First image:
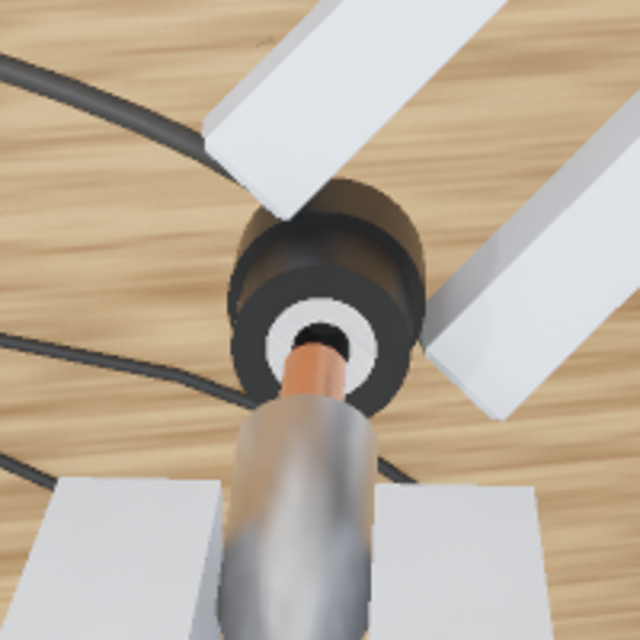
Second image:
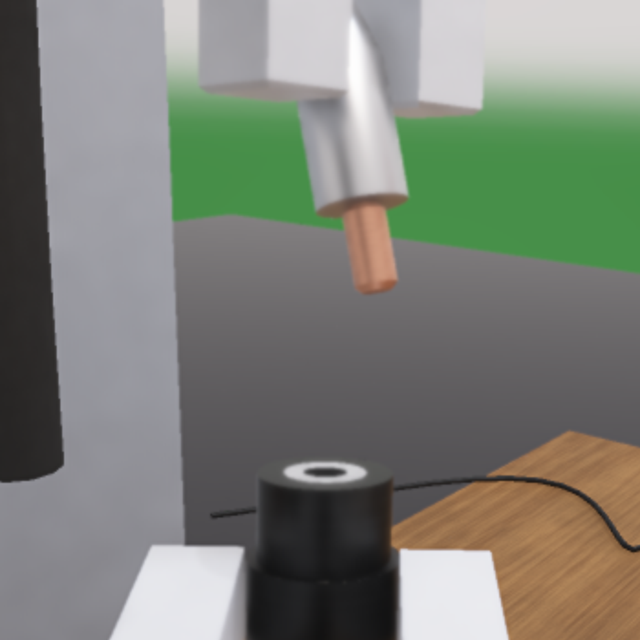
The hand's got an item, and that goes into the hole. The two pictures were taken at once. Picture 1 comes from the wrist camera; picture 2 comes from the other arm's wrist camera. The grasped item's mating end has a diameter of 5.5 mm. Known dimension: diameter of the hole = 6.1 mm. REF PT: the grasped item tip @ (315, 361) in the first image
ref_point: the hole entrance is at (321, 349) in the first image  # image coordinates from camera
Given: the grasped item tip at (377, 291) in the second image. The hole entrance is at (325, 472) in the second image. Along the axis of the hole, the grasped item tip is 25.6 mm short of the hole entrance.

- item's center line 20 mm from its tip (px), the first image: (301, 524)
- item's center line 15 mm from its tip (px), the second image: (356, 174)
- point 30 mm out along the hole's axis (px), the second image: (328, 252)
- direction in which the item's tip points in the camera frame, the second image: [0.17, 0.98, -0.03]
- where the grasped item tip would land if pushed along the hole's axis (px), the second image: (372, 487)
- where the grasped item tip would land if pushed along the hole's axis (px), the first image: (327, 259)
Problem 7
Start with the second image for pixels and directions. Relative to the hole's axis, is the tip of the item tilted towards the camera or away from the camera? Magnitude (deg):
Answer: towards, 12°
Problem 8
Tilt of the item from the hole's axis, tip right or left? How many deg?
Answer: right, 11°
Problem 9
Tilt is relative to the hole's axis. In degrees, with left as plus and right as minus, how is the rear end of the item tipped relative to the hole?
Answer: +11°
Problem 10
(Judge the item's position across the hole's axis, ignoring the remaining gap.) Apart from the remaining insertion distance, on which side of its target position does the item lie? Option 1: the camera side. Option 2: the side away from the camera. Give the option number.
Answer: 1
